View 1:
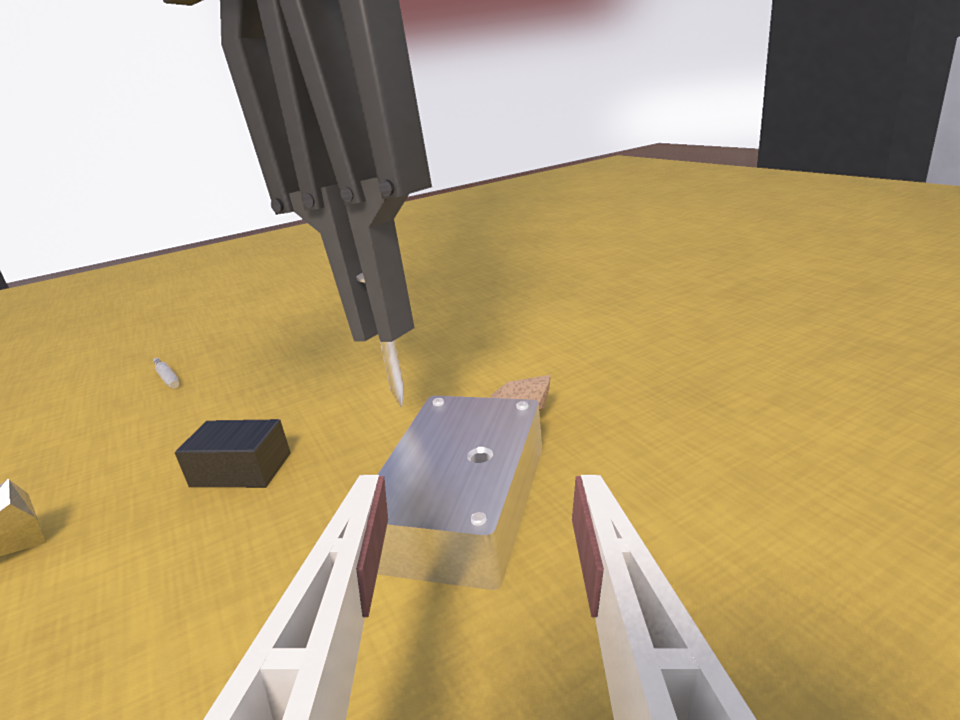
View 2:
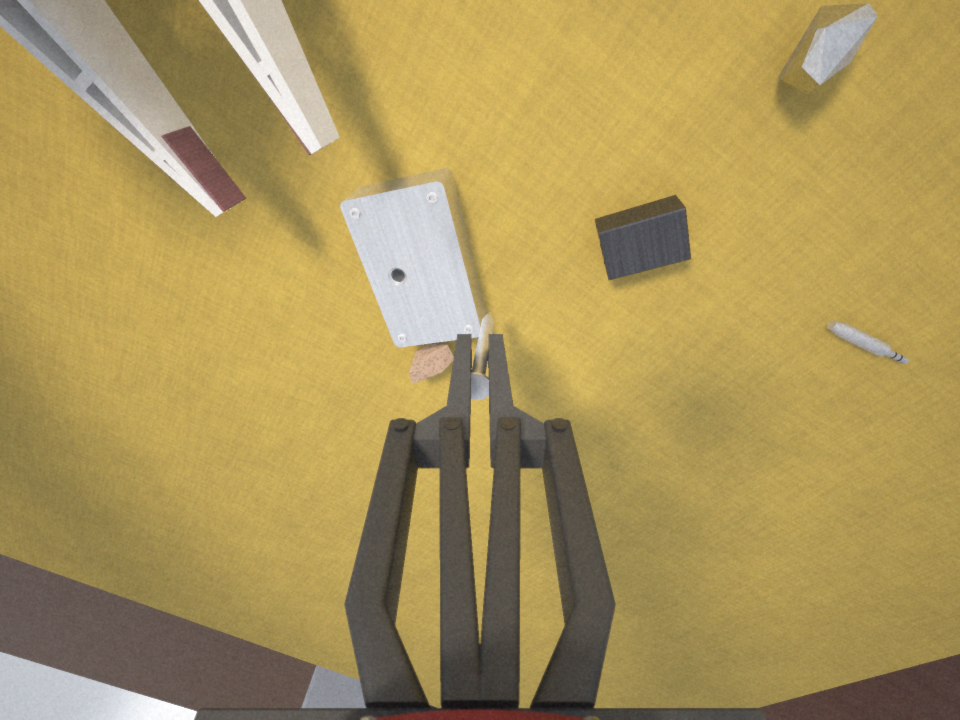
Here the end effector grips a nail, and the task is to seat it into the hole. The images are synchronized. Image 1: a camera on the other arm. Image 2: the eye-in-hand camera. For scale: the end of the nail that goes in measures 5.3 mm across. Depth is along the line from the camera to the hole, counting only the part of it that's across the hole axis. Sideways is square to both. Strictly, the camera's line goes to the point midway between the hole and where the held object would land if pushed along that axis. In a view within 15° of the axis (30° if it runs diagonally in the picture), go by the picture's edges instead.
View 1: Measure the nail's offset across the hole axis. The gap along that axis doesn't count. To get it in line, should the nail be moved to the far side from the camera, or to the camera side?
To the camera side, 36.1 mm.
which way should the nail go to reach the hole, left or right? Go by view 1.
right
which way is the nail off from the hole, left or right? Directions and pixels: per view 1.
left
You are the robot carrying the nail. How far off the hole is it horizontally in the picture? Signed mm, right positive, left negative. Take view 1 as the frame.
-24.5 mm
